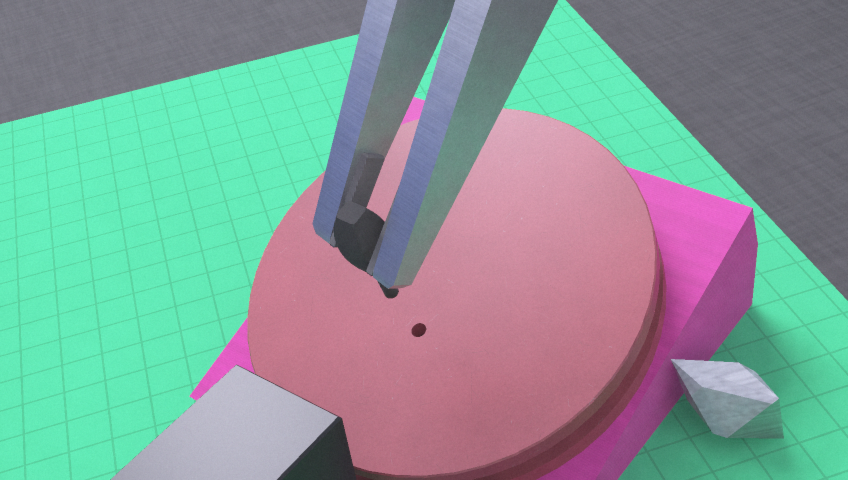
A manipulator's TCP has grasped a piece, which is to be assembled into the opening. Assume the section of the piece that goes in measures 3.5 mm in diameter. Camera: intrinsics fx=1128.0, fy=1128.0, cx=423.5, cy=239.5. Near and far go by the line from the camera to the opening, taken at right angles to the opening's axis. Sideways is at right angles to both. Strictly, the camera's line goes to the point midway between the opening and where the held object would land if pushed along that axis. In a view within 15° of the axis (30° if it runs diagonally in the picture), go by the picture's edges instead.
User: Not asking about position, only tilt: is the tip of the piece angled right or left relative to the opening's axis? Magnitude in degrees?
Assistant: left, 4°
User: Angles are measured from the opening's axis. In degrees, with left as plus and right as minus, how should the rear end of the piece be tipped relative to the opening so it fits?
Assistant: +4°
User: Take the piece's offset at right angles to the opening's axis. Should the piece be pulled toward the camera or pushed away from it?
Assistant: pushed
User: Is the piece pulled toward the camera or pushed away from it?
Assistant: pulled
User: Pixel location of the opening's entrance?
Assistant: (418, 330)
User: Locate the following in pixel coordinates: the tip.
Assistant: (391, 292)
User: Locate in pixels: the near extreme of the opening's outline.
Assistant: (422, 335)
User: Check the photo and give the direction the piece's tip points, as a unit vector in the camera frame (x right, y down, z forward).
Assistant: [0.25, 0.57, 0.79]
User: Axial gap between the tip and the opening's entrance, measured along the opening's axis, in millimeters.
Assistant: 21 mm
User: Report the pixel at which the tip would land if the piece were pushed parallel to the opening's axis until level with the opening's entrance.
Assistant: (419, 333)
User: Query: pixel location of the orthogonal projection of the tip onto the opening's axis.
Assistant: (391, 288)
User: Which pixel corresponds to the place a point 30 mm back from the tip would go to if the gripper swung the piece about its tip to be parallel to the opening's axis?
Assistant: (345, 222)
